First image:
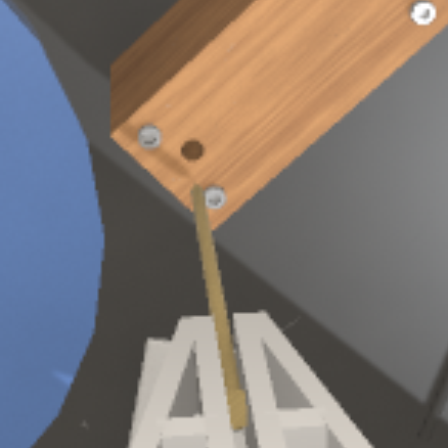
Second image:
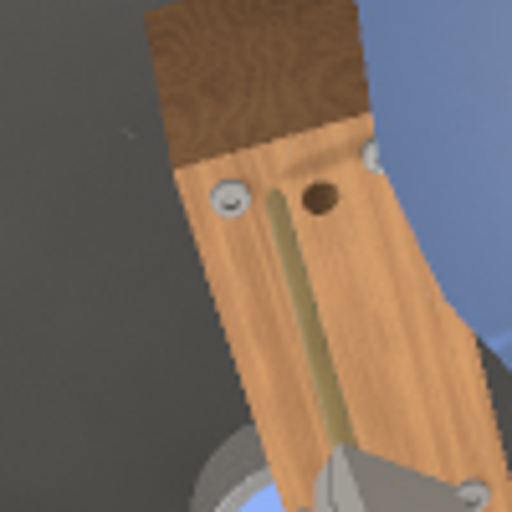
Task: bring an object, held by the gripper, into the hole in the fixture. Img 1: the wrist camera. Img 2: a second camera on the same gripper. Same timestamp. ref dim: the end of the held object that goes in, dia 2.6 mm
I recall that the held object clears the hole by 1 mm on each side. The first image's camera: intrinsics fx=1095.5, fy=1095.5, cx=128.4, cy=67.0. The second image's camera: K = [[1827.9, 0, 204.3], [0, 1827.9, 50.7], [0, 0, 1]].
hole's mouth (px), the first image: (192, 150)
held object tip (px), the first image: (195, 183)
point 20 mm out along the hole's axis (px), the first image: (200, 193)
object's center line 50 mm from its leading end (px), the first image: (219, 318)
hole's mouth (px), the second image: (320, 197)
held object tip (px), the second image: (271, 186)
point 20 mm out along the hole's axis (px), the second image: (350, 291)
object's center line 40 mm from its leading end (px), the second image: (329, 394)
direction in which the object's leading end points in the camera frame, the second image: [-0.11, -0.44, 0.89]
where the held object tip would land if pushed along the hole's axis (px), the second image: (270, 181)
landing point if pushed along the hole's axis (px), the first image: (195, 181)
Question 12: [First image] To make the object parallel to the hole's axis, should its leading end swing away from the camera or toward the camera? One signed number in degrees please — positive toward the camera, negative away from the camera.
0
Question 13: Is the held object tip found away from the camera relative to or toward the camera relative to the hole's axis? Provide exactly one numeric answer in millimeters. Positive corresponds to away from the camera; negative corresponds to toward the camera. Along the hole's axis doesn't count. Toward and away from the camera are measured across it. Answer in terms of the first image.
6.7
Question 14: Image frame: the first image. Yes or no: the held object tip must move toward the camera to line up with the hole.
yes
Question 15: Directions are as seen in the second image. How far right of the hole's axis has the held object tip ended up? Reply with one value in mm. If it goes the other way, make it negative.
-5.2
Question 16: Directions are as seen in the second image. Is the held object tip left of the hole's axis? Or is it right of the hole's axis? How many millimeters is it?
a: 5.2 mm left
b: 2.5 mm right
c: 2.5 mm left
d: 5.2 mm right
a
